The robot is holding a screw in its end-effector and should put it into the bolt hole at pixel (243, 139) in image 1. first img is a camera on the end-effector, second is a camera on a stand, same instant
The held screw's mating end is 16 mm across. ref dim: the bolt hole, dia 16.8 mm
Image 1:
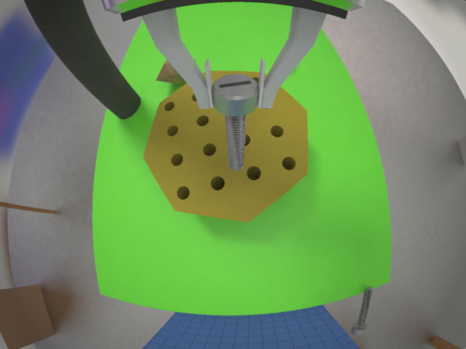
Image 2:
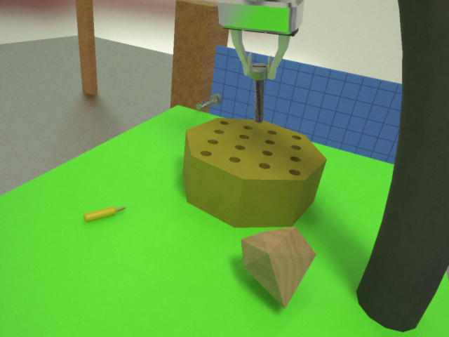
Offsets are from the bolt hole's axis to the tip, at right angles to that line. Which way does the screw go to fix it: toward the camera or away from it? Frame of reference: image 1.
Away from the camera, 36.1 mm.
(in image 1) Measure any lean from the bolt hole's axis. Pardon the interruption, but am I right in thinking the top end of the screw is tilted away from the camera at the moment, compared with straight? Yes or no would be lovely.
Yes
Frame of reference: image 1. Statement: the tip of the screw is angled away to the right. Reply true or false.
false
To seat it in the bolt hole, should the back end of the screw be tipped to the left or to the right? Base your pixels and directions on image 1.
left
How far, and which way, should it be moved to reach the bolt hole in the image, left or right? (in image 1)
13.1 mm right
